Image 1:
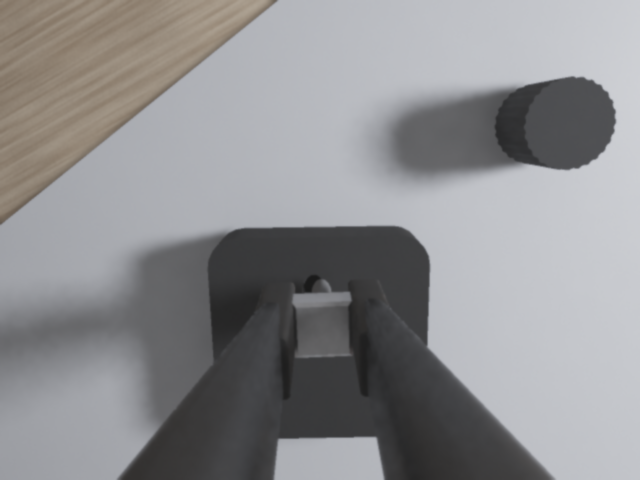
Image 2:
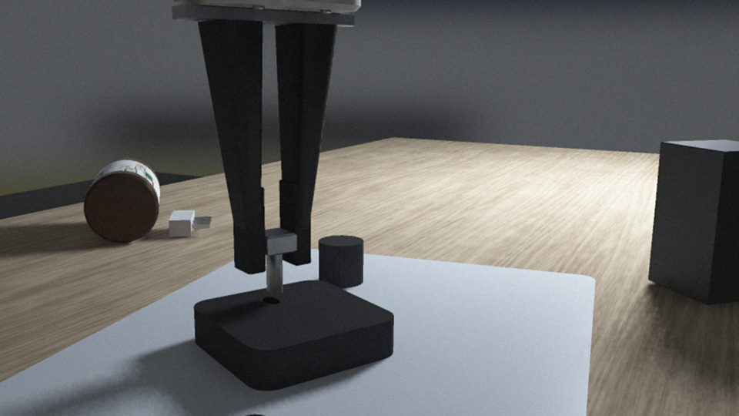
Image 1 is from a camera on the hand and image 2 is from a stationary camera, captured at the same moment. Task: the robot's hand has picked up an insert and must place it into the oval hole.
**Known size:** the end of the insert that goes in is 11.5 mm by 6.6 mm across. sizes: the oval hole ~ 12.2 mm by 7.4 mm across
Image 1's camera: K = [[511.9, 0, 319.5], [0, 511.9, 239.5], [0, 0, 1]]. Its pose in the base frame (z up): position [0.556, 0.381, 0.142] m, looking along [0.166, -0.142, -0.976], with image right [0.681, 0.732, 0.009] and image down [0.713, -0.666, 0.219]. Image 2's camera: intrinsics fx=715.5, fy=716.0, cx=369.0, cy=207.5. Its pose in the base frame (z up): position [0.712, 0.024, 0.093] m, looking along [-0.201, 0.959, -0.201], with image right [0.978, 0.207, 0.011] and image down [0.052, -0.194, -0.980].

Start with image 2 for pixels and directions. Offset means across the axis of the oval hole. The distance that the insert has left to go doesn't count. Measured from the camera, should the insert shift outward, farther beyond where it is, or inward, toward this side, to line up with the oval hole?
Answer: Inward
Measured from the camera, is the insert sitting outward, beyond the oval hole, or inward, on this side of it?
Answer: Outward
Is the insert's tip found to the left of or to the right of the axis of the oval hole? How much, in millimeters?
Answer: 2.2 mm right
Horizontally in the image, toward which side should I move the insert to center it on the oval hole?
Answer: The left.
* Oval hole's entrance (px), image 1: [313, 292]
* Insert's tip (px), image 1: [321, 295]
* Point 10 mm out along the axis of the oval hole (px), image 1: [313, 302]
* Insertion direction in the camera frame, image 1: [-0.01, -0.22, 0.98]
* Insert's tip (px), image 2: [274, 290]
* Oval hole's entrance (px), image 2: [270, 300]
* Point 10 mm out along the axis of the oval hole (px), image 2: [270, 281]
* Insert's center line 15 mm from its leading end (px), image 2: [274, 261]
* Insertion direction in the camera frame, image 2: [-0.01, 0.98, 0.20]
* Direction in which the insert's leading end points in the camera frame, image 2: [-0.01, 0.98, 0.20]
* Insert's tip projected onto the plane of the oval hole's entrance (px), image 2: [274, 299]
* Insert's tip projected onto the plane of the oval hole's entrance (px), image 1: [321, 291]
